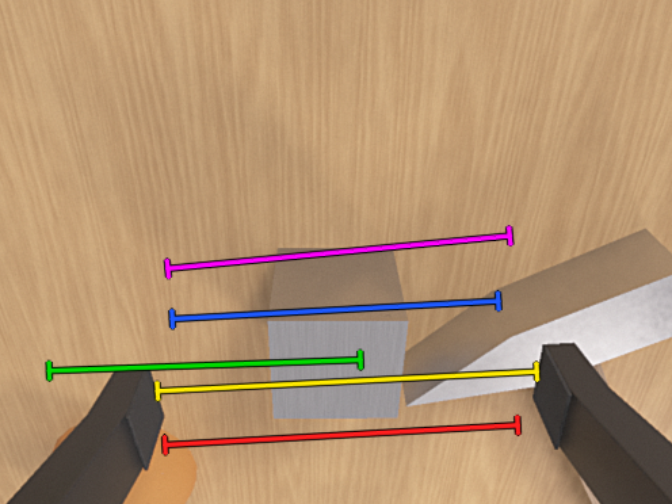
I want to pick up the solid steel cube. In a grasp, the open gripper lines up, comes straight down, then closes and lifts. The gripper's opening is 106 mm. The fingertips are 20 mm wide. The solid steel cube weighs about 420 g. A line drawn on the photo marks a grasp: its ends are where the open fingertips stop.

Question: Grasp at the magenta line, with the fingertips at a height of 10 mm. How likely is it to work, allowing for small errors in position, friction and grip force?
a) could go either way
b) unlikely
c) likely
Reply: c
